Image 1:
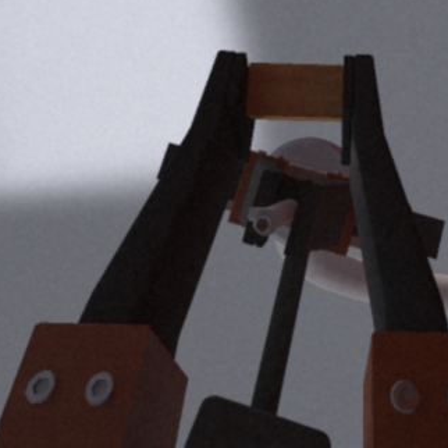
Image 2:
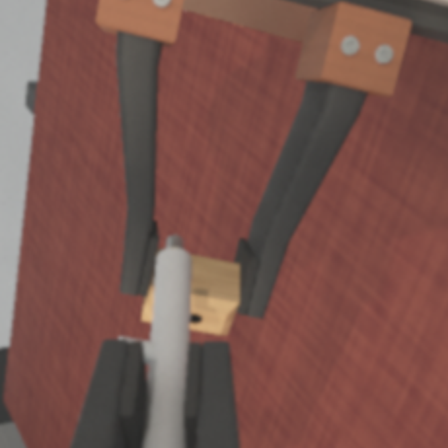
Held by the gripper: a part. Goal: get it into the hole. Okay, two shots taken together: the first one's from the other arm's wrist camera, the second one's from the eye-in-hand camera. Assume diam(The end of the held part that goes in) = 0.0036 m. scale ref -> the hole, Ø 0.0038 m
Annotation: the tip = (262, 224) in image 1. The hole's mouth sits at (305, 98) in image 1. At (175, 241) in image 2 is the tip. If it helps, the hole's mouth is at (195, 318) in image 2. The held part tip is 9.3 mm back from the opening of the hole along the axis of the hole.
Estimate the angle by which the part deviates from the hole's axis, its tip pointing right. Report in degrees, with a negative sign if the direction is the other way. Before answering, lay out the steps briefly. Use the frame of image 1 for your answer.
Tip at (262, 224)
50 mm back along its center line: (287, 210)
If it were straight, that would be at (282, 208)
The difference has a component of 5.0 px right
At about 2.88 px/mm, that's 5.0 / 2.88 = 1.7 mm
Its back end leans asin(1.7 / 50) = 2° that way, so its tip points left
So: -2
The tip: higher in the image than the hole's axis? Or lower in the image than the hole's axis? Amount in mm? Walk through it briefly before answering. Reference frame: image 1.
Tip at (262, 224), hole at (305, 98)
Gap along the axis ≈ 9.3 mm
Pushed straight in, it lands at (256, 228)
Its miss has a component of 130.1 px down in the image
Scale that way ≈ 4.09 px/mm
Offset = 130.1 / 4.09 = 31.8 mm
So: 31.8 mm lower
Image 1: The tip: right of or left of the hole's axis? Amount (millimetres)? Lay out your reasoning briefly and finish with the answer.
Tip at (262, 224), hole at (305, 98)
Gap along the axis ≈ 9.3 mm
Pushed straight in, it lands at (256, 228)
Its miss has a component of 45.6 px left
Scale that way ≈ 3.98 px/mm
Offset = 45.6 / 3.98 = 11.5 mm
So: 11.5 mm left
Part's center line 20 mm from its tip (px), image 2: (171, 312)
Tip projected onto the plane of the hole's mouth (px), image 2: (178, 211)
